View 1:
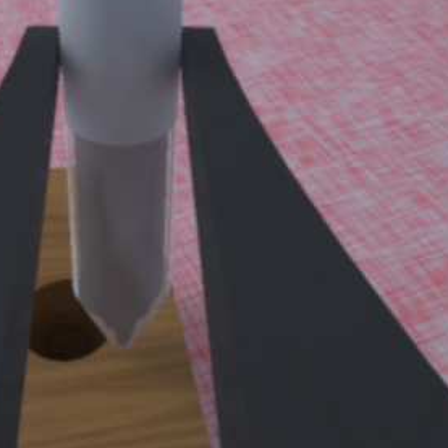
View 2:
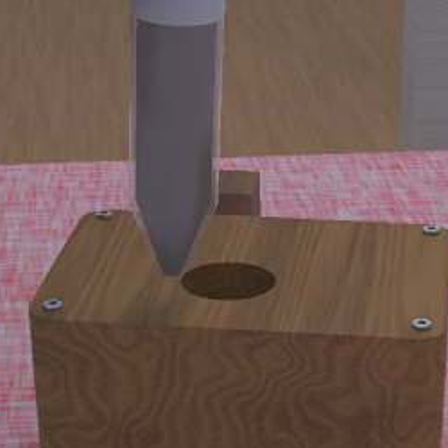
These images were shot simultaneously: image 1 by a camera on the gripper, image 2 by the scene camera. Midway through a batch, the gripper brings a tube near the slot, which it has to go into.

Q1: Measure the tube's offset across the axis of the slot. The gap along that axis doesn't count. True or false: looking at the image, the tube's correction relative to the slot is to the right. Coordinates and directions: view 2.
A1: True
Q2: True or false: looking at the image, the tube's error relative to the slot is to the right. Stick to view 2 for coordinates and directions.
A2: False
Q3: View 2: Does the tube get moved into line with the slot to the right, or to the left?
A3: right
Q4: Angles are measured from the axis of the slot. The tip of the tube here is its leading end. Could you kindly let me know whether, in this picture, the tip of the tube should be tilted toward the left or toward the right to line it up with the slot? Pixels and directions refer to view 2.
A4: The tip should be tilted toward the right.
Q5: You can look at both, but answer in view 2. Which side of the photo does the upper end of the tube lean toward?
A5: The right.
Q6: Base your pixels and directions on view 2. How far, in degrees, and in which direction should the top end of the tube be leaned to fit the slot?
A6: 3° to the left
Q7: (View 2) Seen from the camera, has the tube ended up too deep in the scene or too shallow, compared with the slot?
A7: Too shallow
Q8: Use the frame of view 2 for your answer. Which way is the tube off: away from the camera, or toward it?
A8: toward
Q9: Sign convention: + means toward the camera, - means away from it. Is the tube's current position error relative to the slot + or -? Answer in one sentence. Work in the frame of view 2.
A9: The error is +.
